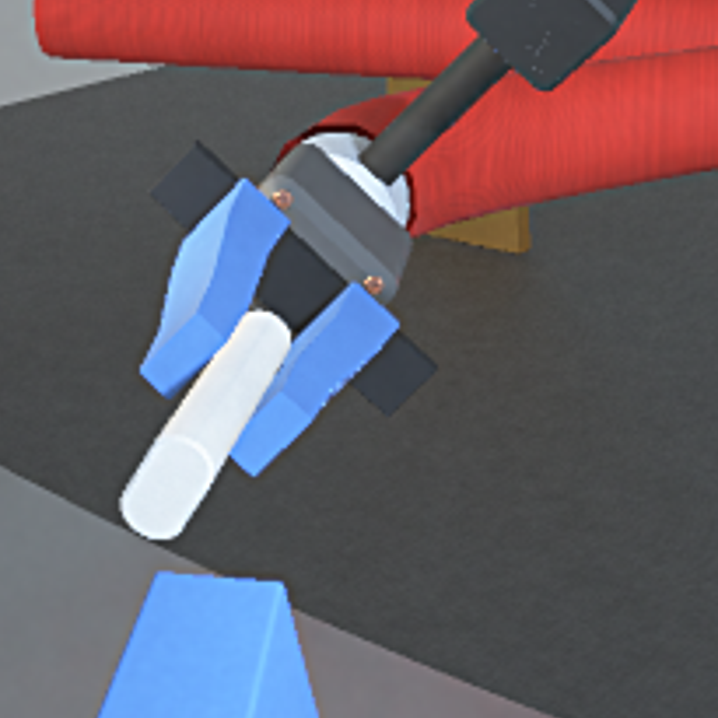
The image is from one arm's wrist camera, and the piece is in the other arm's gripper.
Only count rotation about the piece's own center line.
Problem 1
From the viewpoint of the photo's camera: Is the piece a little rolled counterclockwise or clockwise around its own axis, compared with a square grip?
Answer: Counterclockwise

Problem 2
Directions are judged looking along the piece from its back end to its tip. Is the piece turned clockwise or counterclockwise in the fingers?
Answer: Clockwise

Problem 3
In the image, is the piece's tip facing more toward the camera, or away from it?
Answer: Toward
